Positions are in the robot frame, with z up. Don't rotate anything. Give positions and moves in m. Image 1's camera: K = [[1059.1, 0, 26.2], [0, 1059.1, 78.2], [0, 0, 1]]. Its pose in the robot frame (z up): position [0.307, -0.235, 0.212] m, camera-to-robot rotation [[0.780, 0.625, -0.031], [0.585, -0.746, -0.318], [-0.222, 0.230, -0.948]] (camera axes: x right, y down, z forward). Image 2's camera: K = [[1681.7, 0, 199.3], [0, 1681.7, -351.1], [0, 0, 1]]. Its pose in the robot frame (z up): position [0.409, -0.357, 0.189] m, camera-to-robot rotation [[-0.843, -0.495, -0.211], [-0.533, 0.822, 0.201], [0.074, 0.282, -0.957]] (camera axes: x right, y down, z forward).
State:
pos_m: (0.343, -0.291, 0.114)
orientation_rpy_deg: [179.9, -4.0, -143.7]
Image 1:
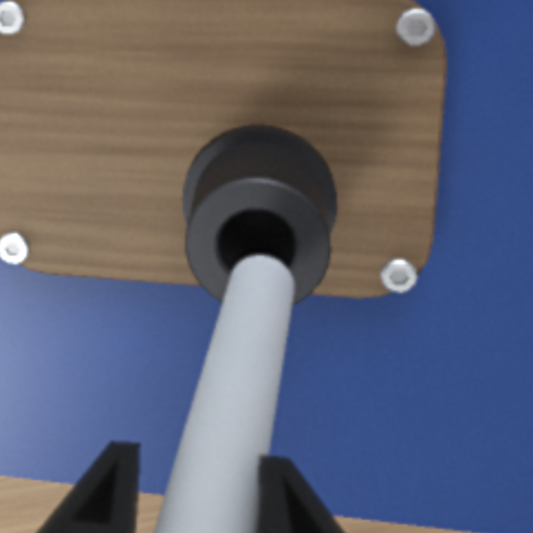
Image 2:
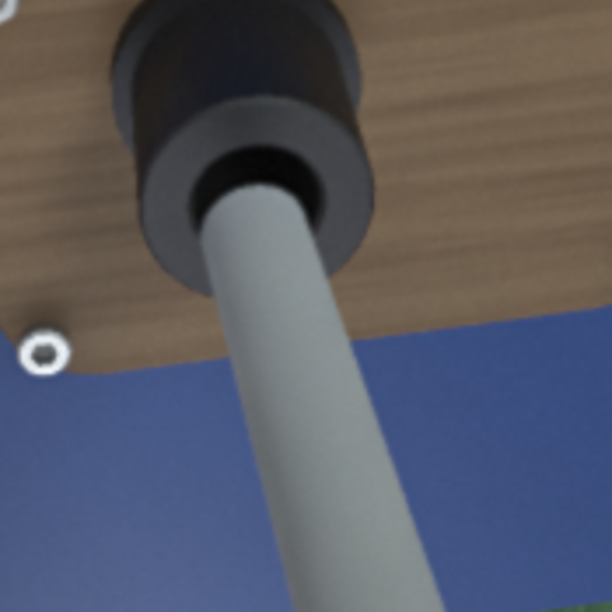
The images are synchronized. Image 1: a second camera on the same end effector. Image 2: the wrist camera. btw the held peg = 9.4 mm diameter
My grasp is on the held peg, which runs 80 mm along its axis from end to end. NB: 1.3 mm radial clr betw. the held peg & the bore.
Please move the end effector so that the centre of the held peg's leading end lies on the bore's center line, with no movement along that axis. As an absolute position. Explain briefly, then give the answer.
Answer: Now at (0.343, -0.291, 0.114)
Move by (-0.003, 0.002, 0.000)
x: 0.343 - 0.003 = 0.340
y: -0.291 + 0.002 = -0.289
z: 0.114 + 0.000 = 0.114
Final answer: (0.340, -0.289, 0.114)
